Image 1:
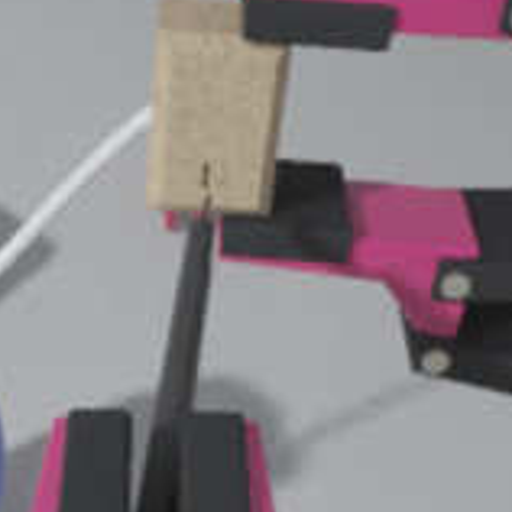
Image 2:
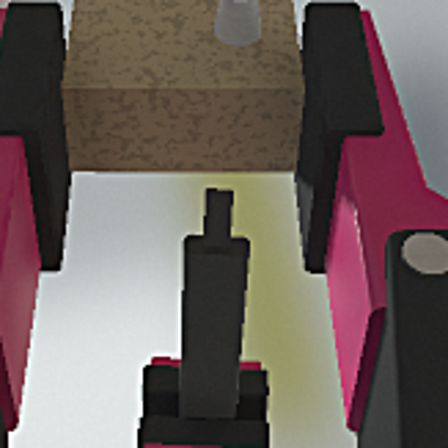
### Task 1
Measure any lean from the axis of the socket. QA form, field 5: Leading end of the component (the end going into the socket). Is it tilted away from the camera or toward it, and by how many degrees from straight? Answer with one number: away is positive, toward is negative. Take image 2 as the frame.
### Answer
-6°
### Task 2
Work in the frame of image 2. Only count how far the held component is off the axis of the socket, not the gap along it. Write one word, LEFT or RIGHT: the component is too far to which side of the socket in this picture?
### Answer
LEFT
